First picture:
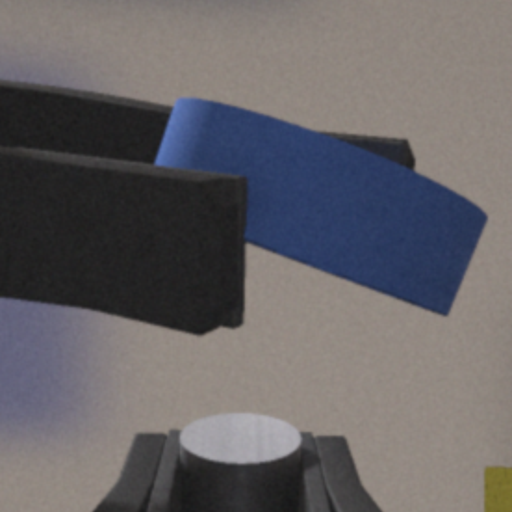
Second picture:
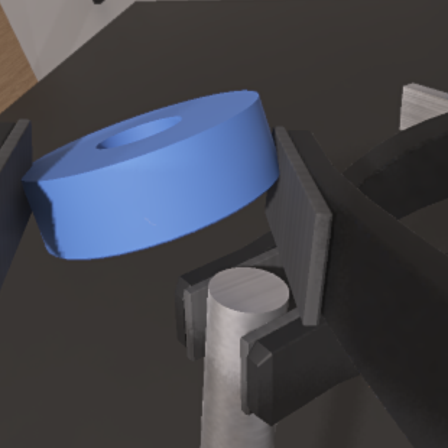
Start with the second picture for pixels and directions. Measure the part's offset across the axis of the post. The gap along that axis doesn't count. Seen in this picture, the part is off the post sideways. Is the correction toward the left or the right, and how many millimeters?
Toward the right, 15.6 mm

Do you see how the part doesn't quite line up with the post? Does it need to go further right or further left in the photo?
It needs to go further right.

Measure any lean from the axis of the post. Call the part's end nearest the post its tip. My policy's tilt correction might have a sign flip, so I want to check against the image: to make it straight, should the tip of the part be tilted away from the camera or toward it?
The tip should be tilted away from the camera.

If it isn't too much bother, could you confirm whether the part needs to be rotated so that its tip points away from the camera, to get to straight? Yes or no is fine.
Yes

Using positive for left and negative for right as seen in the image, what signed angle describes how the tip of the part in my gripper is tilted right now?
-21°

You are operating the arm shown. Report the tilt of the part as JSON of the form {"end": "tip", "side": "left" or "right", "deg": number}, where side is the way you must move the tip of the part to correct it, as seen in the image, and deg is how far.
{"end": "tip", "side": "left", "deg": 21}

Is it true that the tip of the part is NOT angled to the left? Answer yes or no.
yes

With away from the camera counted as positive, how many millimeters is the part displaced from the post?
-3.7 mm

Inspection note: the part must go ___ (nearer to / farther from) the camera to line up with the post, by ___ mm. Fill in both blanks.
Farther from, 3.7 mm

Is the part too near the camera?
Yes
